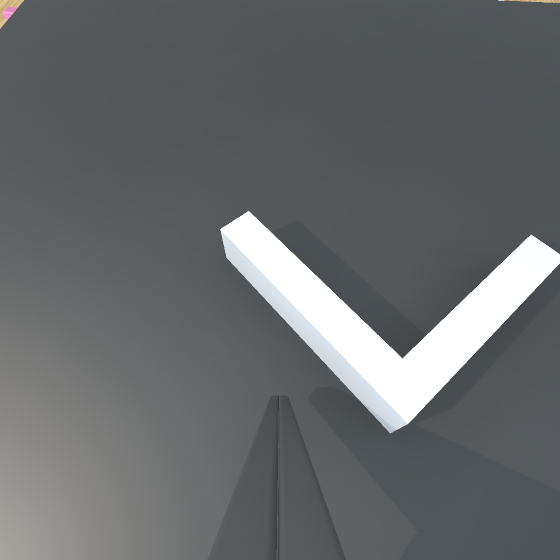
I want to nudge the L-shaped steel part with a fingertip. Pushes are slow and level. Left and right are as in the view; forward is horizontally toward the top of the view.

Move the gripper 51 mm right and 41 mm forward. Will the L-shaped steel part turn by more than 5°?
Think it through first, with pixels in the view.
The push goes from [279, 399] to [385, 311].
In the view, it goes mostly right.
The center of mass is at [386, 314]. Projected to the push's height, it's at [389, 310].
The push's line passes through the center of mass.
Pushing right, through the center of mass, slides it with almost no turn.
Answer: No.

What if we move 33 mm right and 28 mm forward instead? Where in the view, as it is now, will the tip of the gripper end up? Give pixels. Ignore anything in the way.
[349, 337]

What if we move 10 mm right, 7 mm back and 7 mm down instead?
[302, 419]

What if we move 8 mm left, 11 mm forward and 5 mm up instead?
[259, 370]

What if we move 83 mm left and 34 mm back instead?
[61, 490]
